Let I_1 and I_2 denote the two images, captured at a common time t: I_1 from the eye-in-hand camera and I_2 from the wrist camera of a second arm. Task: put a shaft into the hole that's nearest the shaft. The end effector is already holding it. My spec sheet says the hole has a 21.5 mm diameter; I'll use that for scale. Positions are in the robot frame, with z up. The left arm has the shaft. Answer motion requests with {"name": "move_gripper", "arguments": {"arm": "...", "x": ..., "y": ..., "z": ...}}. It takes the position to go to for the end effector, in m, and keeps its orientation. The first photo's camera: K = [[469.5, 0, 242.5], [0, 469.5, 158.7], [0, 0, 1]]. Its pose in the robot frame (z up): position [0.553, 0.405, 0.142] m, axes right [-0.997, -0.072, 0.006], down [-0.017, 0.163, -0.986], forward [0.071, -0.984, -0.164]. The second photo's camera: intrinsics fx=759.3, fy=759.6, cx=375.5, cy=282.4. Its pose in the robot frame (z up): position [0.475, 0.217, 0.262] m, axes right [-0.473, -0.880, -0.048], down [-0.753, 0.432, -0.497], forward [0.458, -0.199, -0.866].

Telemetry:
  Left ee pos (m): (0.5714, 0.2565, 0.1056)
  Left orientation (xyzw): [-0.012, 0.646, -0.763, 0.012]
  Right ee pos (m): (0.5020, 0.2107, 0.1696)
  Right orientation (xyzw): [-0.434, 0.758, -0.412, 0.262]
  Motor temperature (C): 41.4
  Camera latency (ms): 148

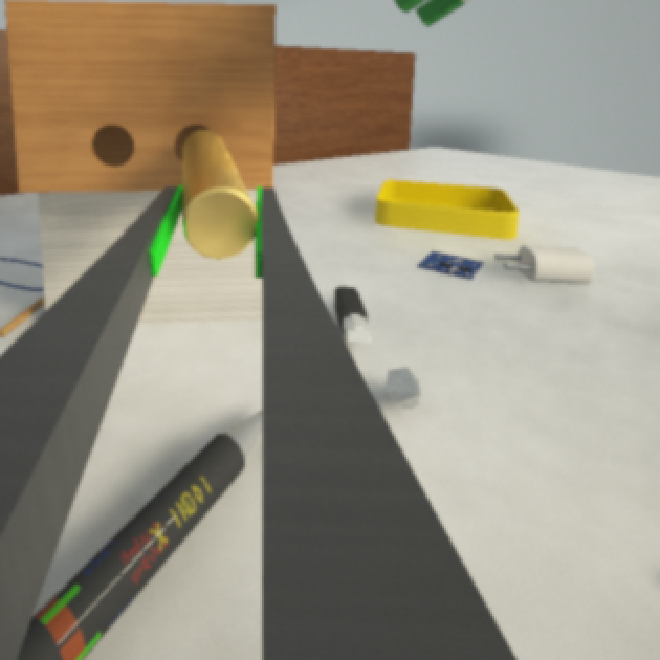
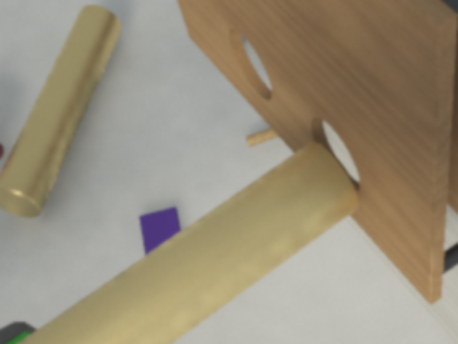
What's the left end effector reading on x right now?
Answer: 0.5714
